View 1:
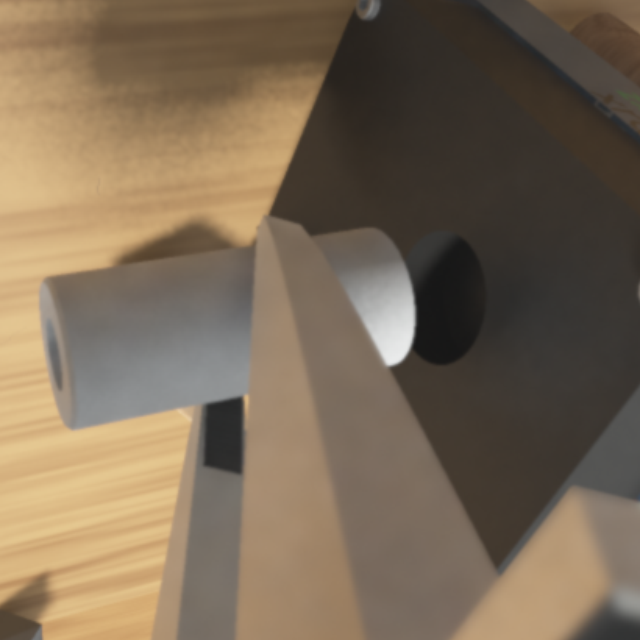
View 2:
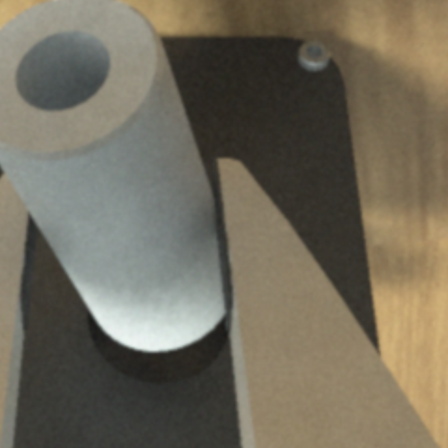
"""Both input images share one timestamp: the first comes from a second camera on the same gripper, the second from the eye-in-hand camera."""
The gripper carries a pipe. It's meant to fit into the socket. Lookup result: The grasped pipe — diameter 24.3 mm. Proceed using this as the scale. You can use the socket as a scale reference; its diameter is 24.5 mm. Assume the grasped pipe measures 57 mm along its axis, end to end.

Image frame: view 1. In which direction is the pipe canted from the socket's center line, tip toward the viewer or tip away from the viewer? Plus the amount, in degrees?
8 degrees toward
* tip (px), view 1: [378, 296]
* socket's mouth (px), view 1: [438, 297]
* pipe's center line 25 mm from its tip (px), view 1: [245, 320]
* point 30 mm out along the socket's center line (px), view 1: [298, 295]
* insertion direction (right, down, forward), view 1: [0.88, 0.02, 0.47]
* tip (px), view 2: [161, 279]
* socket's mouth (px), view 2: [159, 315]
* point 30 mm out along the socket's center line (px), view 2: [163, 230]
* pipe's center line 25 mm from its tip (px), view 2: [125, 203]
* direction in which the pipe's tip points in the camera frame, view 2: [0.24, 0.52, 0.82]
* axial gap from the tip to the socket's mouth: 13.6 mm
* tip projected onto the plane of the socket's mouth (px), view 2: [159, 315]
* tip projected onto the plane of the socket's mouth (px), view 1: [438, 297]
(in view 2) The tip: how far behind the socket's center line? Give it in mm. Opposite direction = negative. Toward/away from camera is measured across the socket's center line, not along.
0.1
